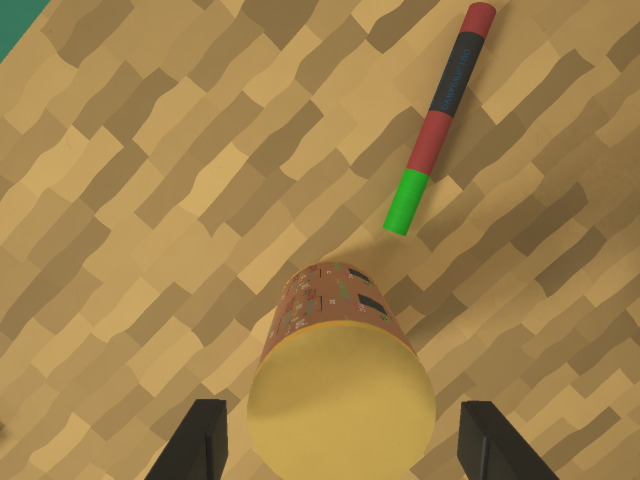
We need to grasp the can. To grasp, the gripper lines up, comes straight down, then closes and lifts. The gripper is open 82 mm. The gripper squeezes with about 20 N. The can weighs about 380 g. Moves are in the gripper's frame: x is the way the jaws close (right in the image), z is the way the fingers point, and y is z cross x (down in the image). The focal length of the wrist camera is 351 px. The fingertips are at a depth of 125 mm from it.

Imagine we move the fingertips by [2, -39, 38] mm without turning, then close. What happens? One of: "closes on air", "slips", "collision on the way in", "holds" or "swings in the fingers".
slips
